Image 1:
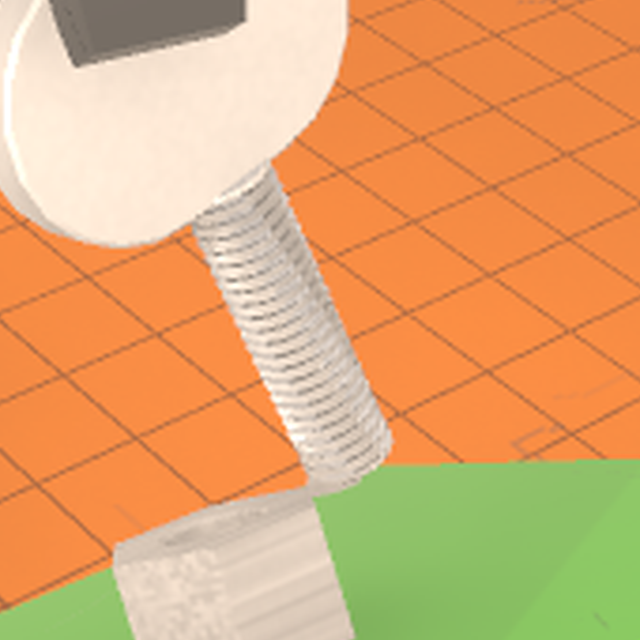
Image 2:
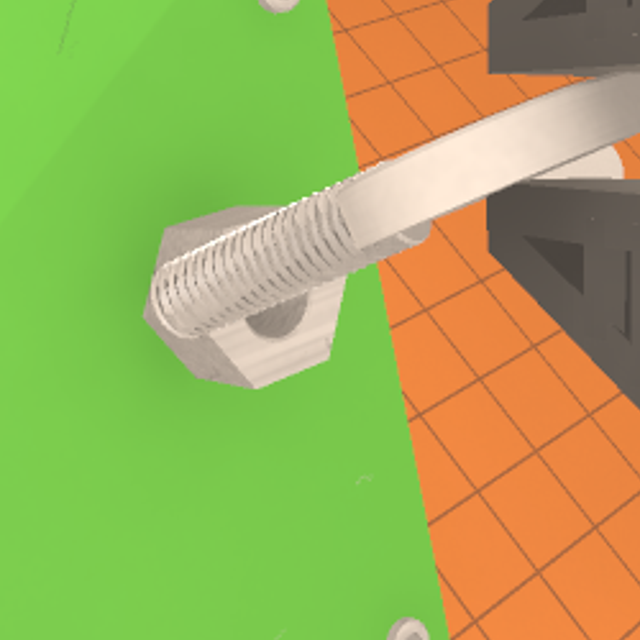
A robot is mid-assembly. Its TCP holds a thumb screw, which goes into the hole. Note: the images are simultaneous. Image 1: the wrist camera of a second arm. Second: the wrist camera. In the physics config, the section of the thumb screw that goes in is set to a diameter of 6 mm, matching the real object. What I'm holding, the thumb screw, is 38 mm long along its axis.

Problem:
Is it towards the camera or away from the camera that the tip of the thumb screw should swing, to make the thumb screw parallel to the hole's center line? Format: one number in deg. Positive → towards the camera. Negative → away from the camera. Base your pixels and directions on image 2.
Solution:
-11
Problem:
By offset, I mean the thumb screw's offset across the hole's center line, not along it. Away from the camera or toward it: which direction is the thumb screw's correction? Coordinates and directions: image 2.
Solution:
Away from the camera.
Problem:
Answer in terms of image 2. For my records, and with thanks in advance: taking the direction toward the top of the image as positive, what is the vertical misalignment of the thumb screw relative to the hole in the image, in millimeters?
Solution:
-1.1 mm
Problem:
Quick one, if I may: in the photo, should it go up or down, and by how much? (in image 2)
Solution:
Up, 1.1 mm
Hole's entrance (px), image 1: [212, 525]
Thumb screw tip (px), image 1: [349, 456]
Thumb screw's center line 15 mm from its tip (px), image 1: [261, 262]
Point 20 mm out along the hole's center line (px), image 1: [114, 215]
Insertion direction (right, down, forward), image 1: [0.30, 0.94, 0.14]
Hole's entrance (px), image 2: [277, 296]
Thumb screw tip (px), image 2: [179, 301]
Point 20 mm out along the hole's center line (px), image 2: [454, 313]
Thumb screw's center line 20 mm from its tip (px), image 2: [389, 207]
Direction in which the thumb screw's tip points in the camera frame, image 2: [-0.74, 0.37, 0.56]
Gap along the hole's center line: 1.2 mm
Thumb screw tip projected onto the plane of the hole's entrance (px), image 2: [170, 300]
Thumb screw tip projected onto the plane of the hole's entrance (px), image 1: [355, 474]
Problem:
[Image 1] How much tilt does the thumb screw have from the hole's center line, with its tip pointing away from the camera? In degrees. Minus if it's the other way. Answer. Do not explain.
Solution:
+23
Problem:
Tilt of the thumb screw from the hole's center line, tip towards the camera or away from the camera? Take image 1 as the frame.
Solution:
Away
